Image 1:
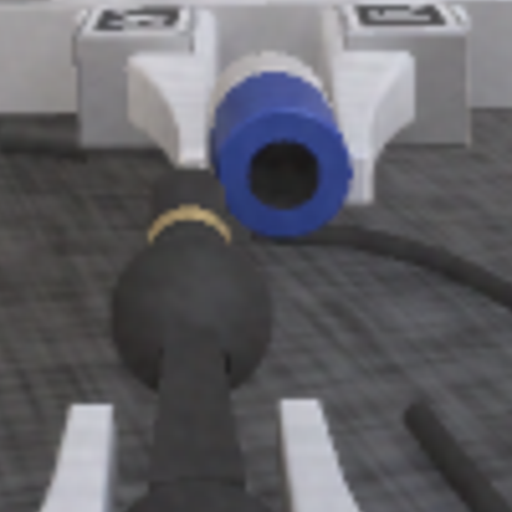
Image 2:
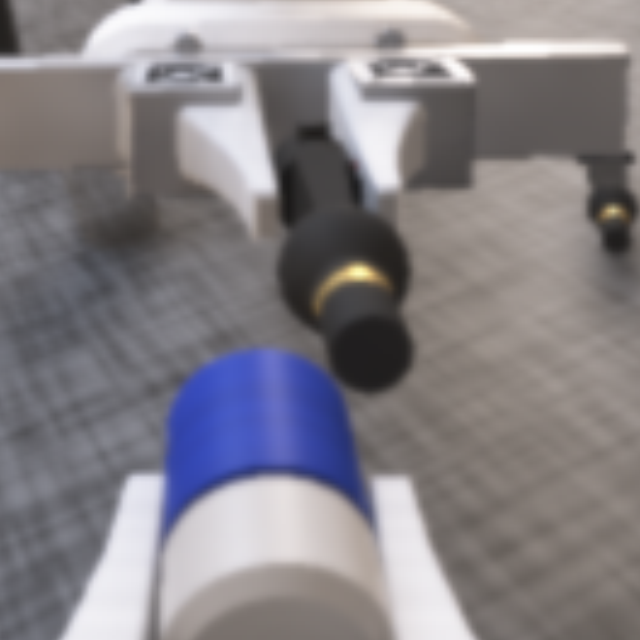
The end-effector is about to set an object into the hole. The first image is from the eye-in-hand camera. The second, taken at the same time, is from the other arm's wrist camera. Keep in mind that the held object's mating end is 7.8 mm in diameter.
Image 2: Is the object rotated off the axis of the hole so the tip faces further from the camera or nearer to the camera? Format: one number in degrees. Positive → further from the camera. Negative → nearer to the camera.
-8

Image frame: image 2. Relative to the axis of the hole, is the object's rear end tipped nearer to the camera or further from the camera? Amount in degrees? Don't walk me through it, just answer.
8° further
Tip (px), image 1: (187,197)
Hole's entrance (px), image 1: (284,175)
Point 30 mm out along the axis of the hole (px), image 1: (317,308)
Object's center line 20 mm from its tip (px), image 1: (191,319)
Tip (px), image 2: (371,355)
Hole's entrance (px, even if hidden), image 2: (258,425)
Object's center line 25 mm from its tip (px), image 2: (337,252)
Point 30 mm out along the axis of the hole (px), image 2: (243,246)
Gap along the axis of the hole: 8 mm
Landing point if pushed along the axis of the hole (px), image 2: (386,411)
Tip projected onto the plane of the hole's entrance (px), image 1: (186,169)
